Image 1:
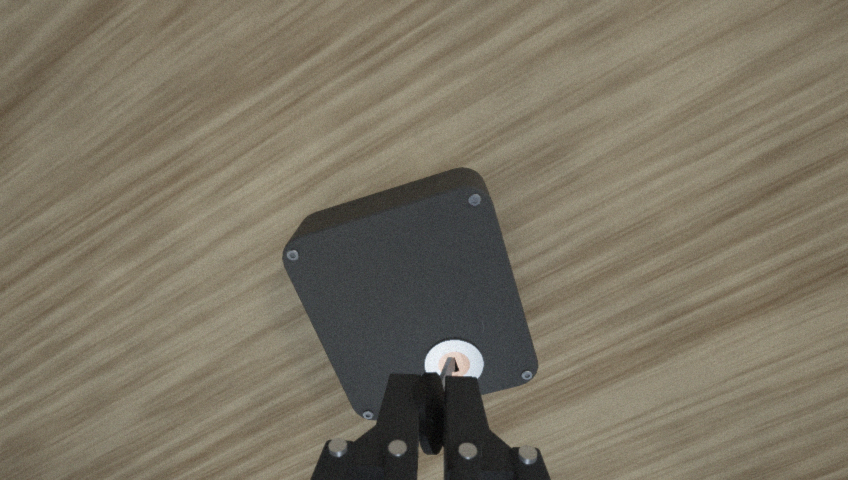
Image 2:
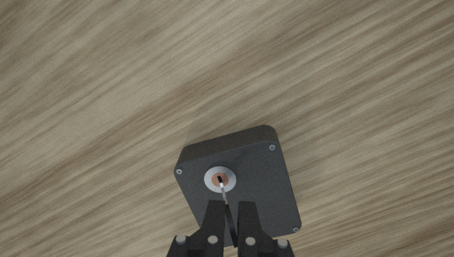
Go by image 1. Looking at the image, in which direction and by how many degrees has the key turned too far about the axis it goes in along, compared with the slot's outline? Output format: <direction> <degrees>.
clockwise 7

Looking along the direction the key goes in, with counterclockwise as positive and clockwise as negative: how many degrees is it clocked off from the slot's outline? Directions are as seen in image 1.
-7°

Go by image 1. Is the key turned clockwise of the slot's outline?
Yes.

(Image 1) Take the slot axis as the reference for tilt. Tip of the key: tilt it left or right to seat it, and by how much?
Left by 13°

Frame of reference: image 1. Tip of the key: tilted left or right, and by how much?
Right by 13°

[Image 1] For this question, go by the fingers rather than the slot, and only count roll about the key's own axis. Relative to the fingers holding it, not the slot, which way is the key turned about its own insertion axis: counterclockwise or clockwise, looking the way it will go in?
Counterclockwise

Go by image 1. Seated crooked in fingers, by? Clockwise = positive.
-11°

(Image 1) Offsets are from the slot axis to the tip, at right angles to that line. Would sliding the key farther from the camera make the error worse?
No

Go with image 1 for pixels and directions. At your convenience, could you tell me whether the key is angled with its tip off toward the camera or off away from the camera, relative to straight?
Away

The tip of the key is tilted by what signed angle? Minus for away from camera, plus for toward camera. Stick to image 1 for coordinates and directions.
-10°

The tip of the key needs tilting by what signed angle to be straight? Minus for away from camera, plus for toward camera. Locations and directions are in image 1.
+10°
